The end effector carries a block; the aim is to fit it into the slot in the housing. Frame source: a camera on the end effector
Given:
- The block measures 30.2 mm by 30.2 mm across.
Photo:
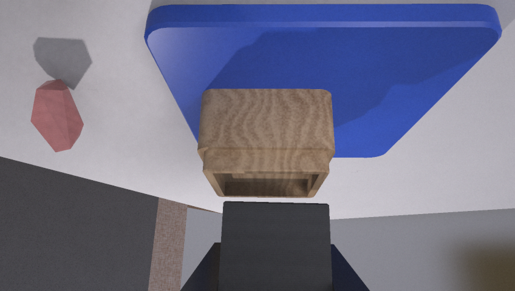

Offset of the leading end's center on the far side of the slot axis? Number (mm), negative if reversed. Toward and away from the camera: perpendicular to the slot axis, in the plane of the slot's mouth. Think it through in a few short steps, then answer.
Leading end at (274, 209), slot at (265, 186)
Gap along the axis ≈ 8.2 mm
Pushed straight in, it lands at (274, 185)
Its miss has a component of 0.9 px towards the camera
Scale that way ≈ 0.7 px/mm
Offset = 0.9 / 0.7 = 1.3 mm
Answer: -1.3
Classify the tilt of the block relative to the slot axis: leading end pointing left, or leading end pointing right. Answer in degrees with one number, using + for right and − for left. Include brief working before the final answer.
Leading end at (274, 209)
20 mm back along its center line: (273, 274)
If it were straight, that would be at (274, 274)
The difference has a component of 0.9 px left
At about 3.25 px/mm, that's 0.9 / 3.25 = 0.3 mm
Its rear end leans asin(0.3 / 20) = 1° that way, so its leading end points right
Answer: +1
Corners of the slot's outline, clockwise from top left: (212, 173), (319, 174), (307, 196), (224, 195)
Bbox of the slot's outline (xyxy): [212, 173, 319, 196]
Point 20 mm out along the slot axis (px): (265, 247)
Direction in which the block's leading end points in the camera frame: [0.03, -0.94, 0.33]
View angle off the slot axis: 76°
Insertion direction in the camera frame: [0.02, -0.94, 0.35]
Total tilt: 2°
